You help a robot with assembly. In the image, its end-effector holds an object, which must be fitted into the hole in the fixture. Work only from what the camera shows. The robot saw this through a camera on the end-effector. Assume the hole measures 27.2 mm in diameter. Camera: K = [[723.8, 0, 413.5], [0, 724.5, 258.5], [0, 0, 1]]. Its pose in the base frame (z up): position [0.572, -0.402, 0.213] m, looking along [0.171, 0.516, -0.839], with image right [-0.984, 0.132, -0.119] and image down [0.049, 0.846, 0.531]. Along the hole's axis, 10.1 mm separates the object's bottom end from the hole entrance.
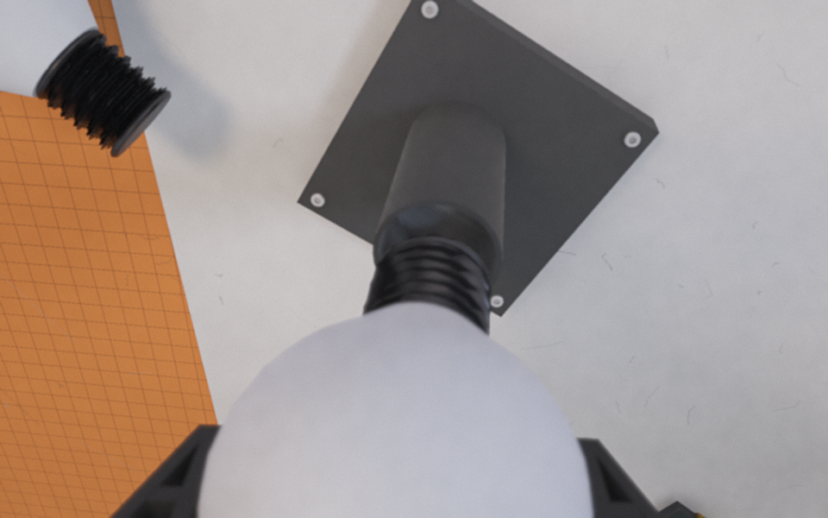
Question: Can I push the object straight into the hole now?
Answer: Yes. It's lined up and straight, so slide it straight in.
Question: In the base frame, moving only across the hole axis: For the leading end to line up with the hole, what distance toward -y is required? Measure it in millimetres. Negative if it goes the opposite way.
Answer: 0.1
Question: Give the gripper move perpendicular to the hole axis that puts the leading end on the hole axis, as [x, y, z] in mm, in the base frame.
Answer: [0.0, -0.1, 0.0]
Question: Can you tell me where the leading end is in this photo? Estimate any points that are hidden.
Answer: x=432, y=282
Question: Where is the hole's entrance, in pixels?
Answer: x=436, y=257
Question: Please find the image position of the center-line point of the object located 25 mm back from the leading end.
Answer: x=420, y=356
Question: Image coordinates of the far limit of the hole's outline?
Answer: x=428, y=305
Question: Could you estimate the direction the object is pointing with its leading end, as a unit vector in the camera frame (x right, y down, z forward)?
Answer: [0.11, -0.52, 0.84]
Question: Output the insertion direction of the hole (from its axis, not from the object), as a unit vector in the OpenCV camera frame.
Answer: [0.12, -0.53, 0.84]
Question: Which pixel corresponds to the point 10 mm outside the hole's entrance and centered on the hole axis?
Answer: x=432, y=282
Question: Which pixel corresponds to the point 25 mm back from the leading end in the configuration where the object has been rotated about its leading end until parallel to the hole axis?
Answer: x=419, y=357
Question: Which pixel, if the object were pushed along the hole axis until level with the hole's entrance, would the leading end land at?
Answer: x=436, y=258
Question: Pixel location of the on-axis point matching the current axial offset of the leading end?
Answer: x=432, y=282
